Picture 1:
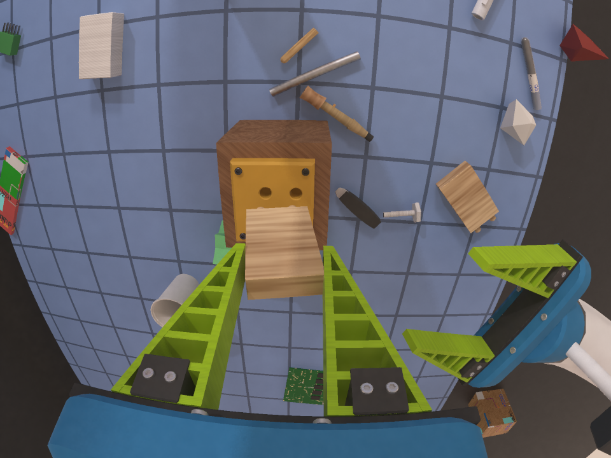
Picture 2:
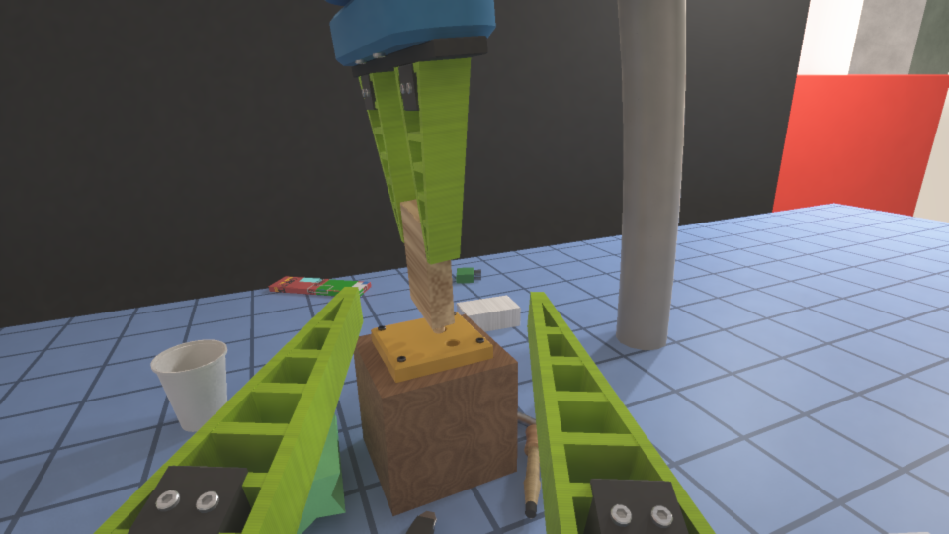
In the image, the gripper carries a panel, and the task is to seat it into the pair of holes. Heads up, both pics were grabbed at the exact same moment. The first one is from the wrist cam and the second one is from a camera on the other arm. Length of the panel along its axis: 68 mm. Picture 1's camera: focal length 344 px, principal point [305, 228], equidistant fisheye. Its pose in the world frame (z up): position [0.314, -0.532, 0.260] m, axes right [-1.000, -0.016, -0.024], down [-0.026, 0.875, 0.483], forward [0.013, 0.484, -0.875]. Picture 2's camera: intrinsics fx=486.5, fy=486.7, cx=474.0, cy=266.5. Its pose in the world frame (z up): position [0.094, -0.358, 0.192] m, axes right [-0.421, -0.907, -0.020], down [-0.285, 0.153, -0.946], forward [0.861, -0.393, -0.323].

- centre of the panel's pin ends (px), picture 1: [276, 210]
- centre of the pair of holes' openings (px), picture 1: [280, 193]
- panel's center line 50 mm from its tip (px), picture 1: [282, 262]
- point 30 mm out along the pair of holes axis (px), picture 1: [275, 215]
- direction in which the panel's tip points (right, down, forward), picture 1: [-0.13, -0.55, 0.82]
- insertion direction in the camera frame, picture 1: [0.02, -0.48, 0.88]
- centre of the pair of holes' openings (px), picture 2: [445, 335]
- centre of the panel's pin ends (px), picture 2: [432, 322]
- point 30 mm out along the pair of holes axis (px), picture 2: [443, 287]
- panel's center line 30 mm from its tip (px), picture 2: [428, 276]
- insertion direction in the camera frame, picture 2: [0.02, 0.95, 0.32]
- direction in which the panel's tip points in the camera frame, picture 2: [0.03, 0.87, 0.48]
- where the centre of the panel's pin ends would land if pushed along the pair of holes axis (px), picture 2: [433, 337]
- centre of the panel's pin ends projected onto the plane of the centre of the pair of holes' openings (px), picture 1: [277, 203]

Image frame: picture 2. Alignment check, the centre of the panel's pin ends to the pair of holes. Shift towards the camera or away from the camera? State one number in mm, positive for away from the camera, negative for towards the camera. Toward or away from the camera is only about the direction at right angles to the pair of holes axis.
1

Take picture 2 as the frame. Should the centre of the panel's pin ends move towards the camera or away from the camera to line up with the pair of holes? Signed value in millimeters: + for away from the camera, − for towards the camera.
1

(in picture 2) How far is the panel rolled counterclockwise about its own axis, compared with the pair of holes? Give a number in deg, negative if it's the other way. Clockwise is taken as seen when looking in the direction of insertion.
0

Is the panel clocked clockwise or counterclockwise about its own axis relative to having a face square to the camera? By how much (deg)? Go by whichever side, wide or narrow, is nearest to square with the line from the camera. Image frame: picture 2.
counterclockwise, 18°

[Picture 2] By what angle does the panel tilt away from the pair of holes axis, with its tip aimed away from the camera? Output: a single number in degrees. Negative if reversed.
10

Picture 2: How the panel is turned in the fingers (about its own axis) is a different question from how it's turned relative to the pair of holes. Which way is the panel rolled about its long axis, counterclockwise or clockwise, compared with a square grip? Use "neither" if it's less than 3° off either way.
neither

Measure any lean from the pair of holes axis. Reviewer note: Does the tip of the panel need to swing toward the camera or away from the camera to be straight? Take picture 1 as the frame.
The tip needs to swing 3° away from the camera.

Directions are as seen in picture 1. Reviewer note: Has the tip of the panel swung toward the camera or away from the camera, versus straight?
The tip has swung 3° toward the camera.
